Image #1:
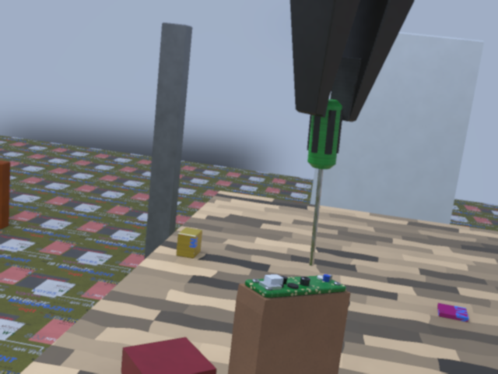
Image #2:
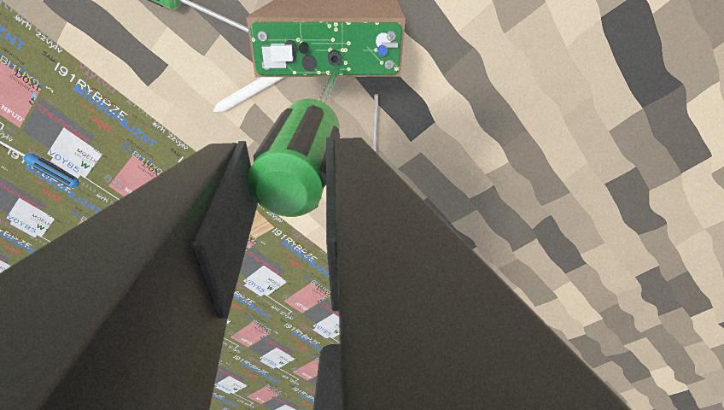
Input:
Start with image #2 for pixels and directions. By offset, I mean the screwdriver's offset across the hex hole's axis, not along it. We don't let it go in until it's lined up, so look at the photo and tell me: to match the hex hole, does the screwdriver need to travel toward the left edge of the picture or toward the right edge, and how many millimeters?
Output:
Toward the left edge, 1 mm

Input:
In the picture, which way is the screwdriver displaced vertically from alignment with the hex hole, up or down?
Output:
Down

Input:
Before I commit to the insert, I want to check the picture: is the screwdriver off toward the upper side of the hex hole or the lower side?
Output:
It's off toward the lower side in the picture.

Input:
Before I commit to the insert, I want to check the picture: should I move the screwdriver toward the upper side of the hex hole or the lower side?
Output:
Move it toward the upper side in the picture.

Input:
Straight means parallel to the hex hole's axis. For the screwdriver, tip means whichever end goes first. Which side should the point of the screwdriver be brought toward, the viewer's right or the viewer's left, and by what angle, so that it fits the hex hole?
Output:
The viewer's left, 8°
